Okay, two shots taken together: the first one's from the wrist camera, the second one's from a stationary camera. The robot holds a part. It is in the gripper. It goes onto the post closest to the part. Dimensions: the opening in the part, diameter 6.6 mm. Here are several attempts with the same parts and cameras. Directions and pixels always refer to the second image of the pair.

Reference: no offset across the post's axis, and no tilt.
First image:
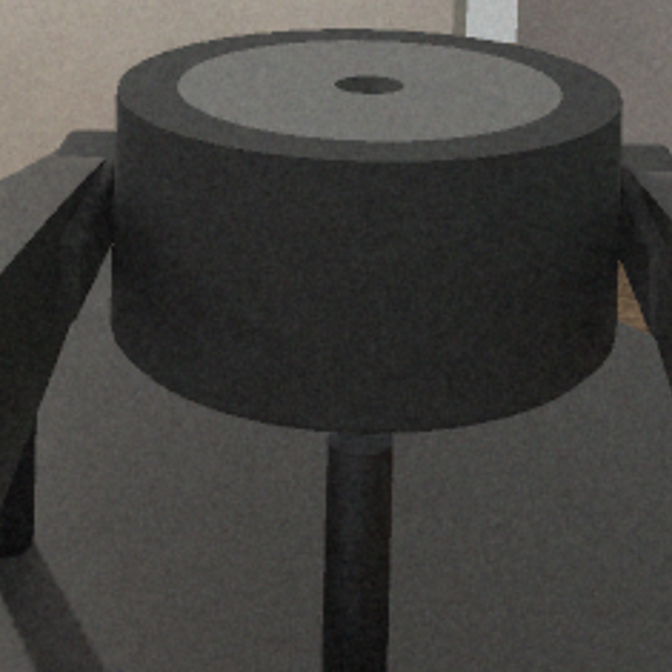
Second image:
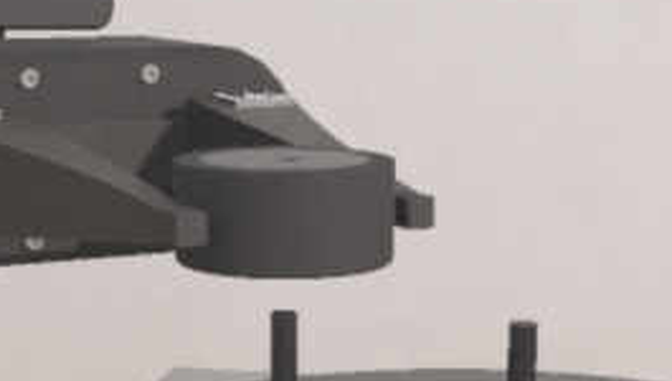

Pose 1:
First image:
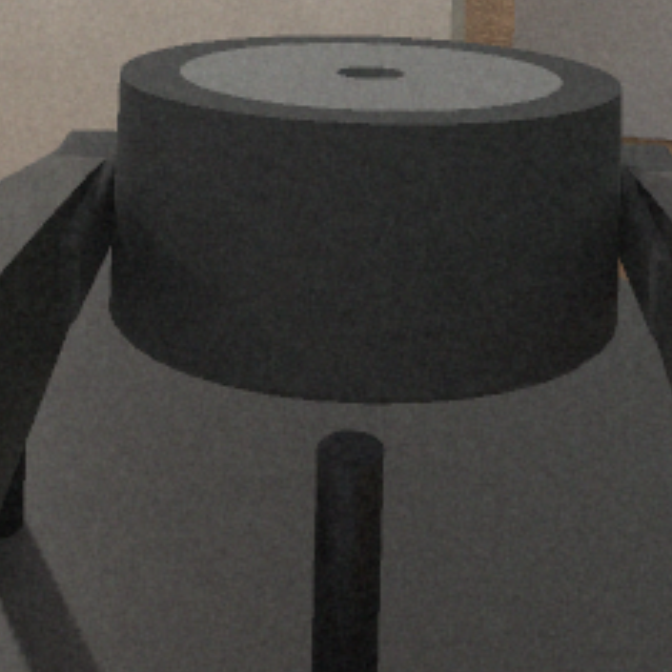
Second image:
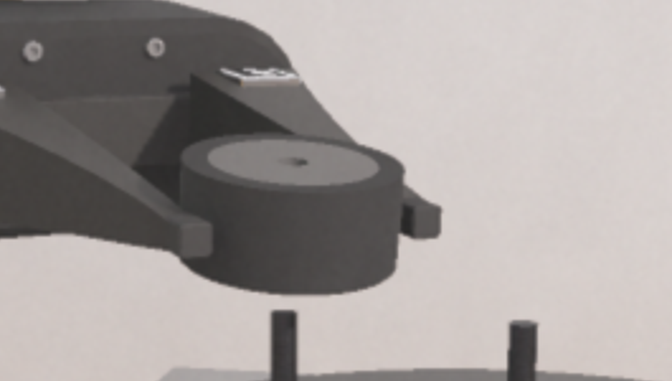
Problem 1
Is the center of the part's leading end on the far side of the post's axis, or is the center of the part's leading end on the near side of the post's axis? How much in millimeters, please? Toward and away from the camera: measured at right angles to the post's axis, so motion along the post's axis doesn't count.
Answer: Near side, 3 mm

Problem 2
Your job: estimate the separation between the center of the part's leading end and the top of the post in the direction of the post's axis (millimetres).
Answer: 12 mm

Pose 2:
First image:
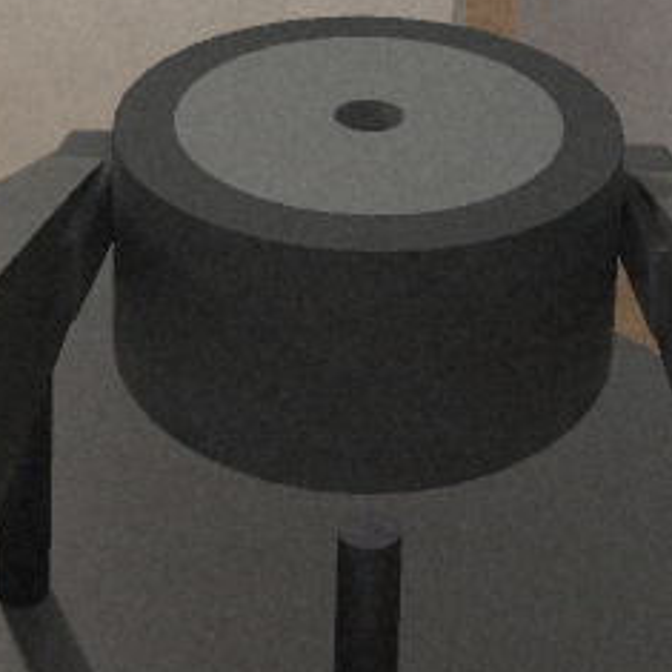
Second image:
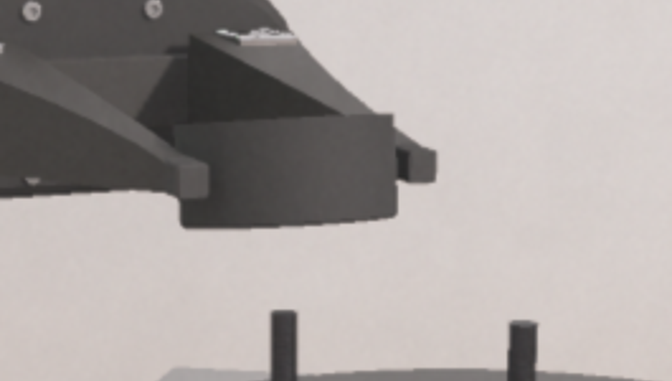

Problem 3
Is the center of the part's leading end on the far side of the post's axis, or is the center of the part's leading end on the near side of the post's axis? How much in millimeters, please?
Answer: Far side, 1 mm

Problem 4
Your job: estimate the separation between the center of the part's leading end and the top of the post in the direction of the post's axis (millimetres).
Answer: 20 mm

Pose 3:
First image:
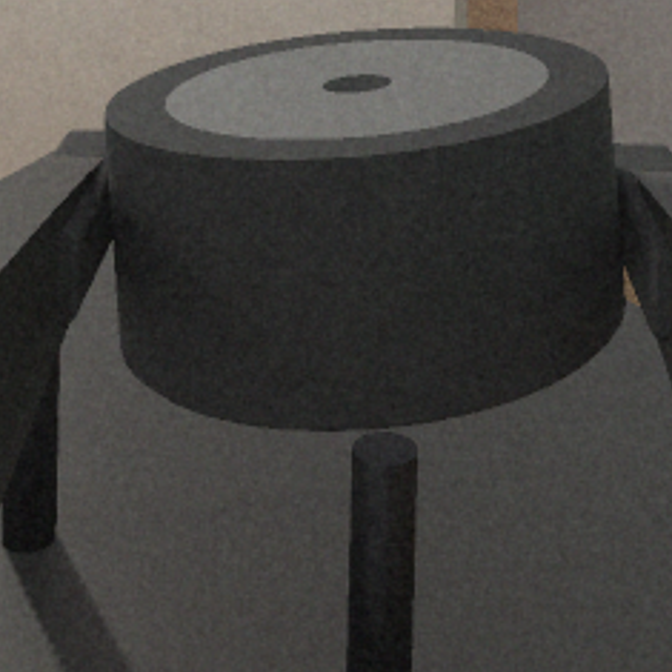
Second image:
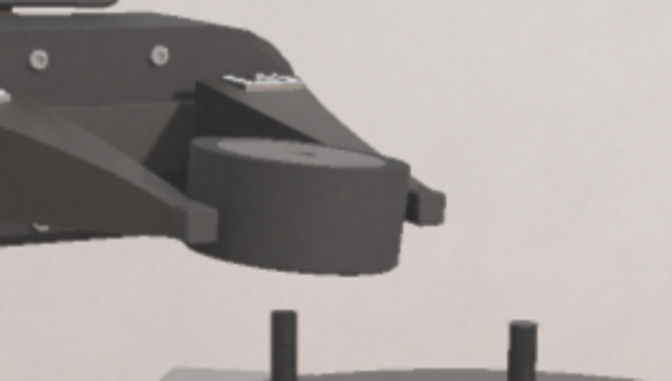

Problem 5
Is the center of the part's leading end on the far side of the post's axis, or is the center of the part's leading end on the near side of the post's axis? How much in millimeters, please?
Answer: Far side, 1 mm

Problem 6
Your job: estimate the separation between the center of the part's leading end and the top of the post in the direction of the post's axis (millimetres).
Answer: 13 mm

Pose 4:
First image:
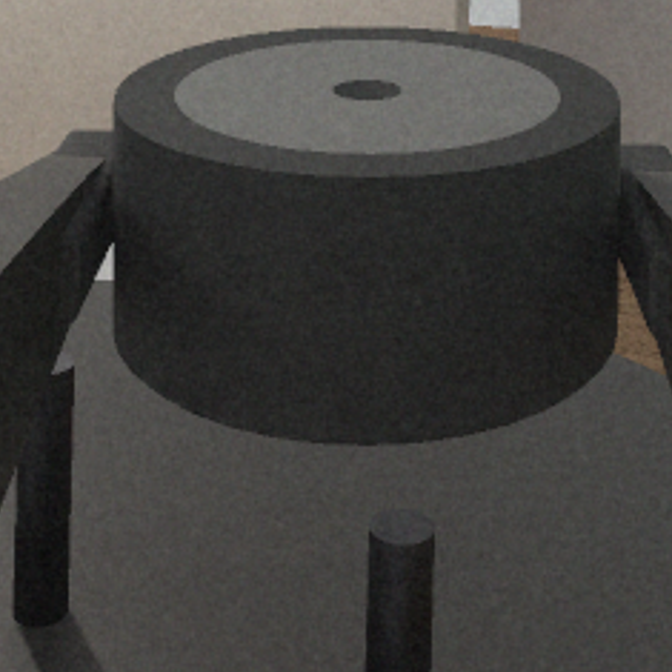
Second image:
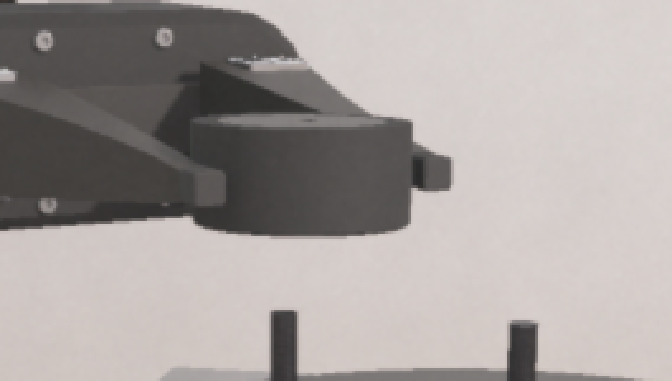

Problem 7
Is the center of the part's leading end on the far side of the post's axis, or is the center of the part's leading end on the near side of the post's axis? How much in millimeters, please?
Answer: Far side, 2 mm

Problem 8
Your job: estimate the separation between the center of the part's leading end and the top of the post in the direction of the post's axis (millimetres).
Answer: 19 mm

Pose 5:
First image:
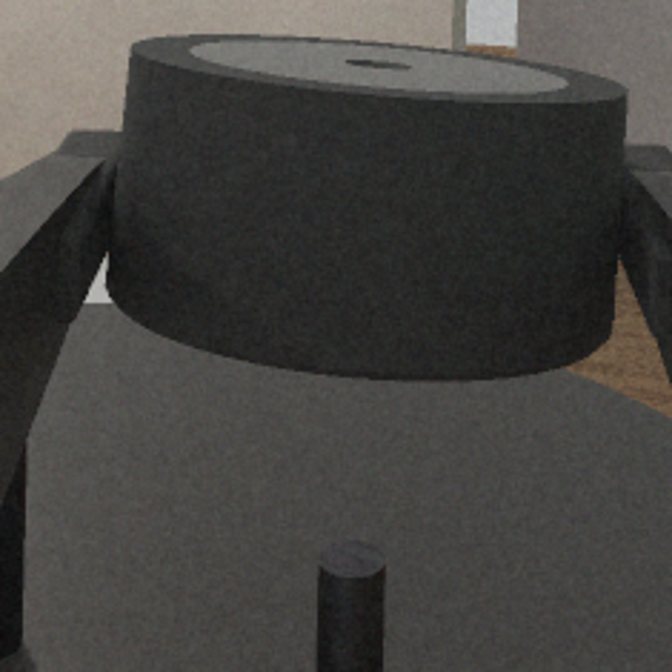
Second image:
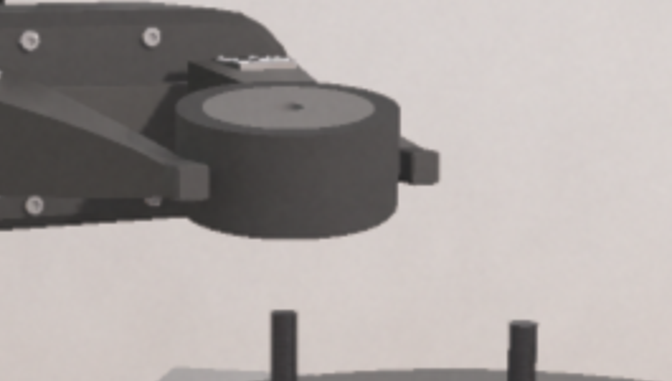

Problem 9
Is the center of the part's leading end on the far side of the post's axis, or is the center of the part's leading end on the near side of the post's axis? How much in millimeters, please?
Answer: Near side, 1 mm

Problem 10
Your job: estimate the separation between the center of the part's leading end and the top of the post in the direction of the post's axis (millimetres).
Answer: 23 mm
